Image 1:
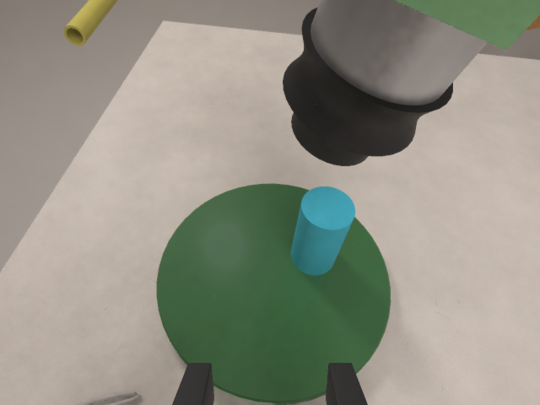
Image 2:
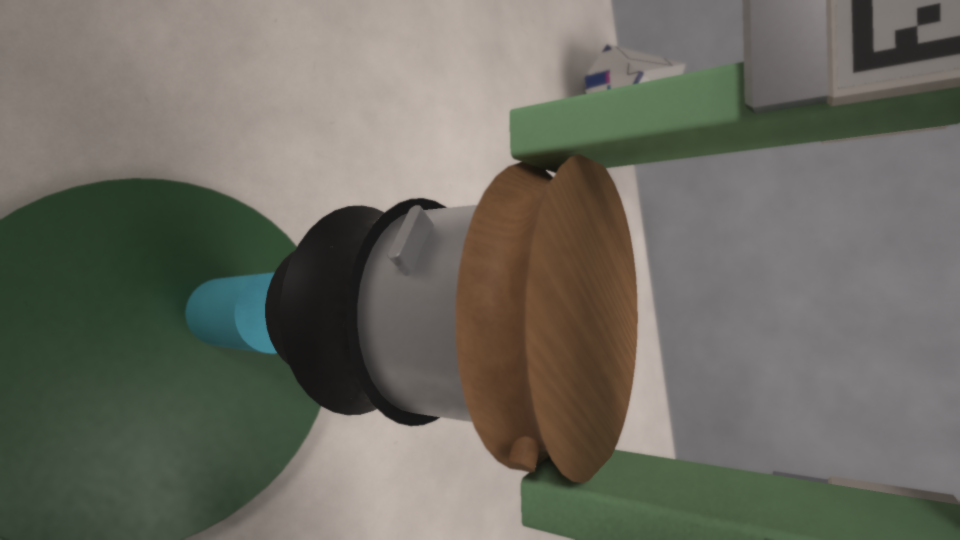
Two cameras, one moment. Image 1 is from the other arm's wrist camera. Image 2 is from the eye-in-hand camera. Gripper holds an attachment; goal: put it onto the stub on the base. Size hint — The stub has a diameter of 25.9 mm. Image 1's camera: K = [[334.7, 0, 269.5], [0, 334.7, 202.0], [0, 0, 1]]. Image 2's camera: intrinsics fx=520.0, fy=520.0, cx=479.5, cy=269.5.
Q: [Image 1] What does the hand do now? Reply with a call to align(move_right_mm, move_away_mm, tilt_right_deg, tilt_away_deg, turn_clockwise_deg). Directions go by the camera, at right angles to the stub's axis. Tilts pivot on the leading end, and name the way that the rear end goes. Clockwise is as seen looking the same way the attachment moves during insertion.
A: align(7.3, -1.8, -13, 1, 0)
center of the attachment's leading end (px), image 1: (332, 132)
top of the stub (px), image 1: (328, 206)
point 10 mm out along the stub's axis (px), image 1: (332, 193)
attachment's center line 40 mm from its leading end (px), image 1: (389, 35)
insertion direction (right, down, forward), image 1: [-0.06, 0.61, 0.79]
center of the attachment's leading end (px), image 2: (320, 307)
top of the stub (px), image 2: (276, 312)
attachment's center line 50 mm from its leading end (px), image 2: (489, 311)
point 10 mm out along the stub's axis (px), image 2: (290, 312)
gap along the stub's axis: 4.2 cm
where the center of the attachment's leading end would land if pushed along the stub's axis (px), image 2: (253, 307)
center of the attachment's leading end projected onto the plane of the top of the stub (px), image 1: (314, 199)
